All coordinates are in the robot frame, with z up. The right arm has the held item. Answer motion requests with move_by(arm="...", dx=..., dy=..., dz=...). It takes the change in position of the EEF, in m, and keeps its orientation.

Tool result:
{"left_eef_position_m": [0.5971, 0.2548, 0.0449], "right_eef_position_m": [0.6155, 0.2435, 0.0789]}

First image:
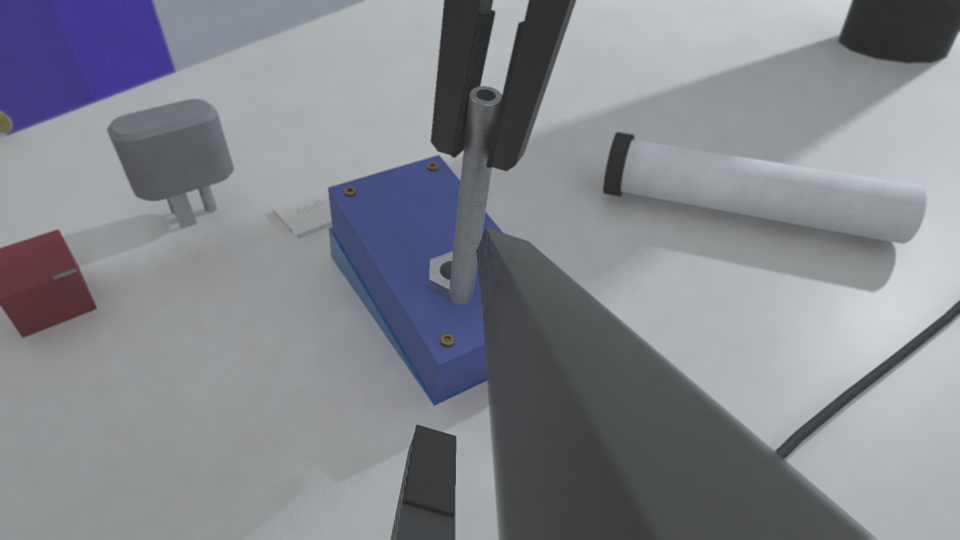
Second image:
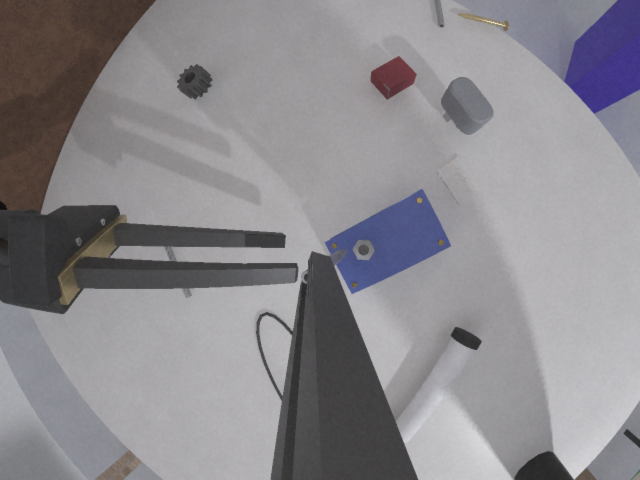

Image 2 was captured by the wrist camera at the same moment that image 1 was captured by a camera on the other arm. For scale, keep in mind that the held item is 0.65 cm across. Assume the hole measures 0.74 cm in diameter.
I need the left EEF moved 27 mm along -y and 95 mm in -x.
move_by(arm="left", dx=-0.0950, dy=-0.0270, dz=0.0000)
